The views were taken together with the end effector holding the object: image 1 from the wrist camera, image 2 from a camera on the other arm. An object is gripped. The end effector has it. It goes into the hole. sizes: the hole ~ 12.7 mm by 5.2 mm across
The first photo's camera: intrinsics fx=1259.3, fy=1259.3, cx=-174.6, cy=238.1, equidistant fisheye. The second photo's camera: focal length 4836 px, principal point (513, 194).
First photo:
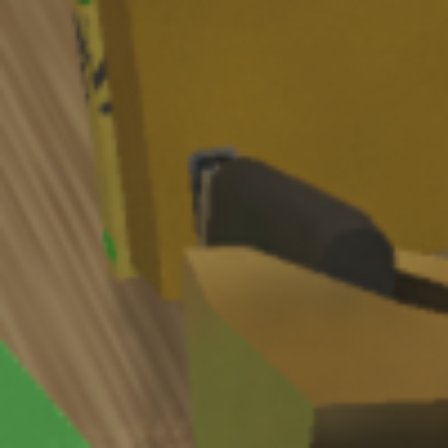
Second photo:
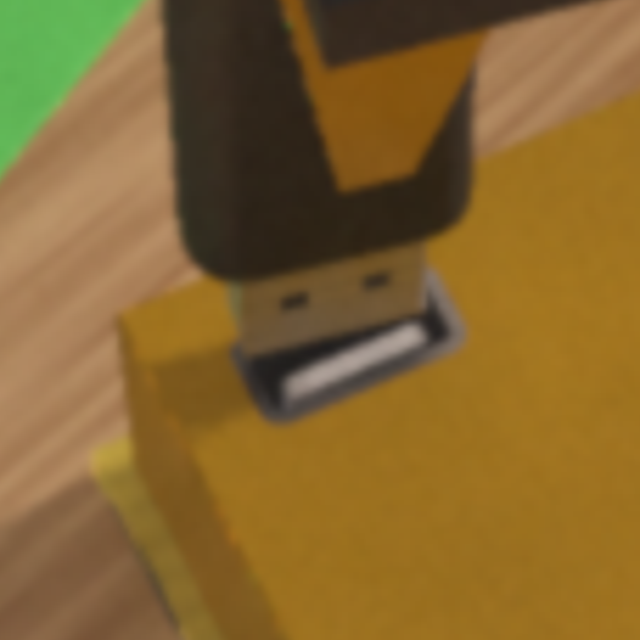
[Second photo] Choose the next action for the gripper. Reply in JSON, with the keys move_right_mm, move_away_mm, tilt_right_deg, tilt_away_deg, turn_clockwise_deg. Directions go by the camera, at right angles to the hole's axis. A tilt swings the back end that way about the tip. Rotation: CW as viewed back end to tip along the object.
{"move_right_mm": 1.3, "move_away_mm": -1.0, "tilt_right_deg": -1, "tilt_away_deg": -3, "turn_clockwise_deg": -10}
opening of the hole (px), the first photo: (218, 202)
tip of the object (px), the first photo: (215, 214)
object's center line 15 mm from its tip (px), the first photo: (245, 236)
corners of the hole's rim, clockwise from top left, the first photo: (194, 158), (231, 152), (240, 245), (204, 251)
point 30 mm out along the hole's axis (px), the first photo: (292, 252)
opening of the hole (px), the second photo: (348, 343)
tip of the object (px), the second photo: (326, 306)
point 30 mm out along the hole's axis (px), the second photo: (340, 111)
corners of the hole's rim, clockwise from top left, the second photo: (242, 349), (419, 273), (455, 337), (276, 415)
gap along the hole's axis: 3.3 mm
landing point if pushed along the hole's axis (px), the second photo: (327, 330)
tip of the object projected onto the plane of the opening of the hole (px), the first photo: (208, 210)

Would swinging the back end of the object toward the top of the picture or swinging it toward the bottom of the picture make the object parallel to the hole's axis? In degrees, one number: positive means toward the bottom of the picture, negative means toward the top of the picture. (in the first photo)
+1
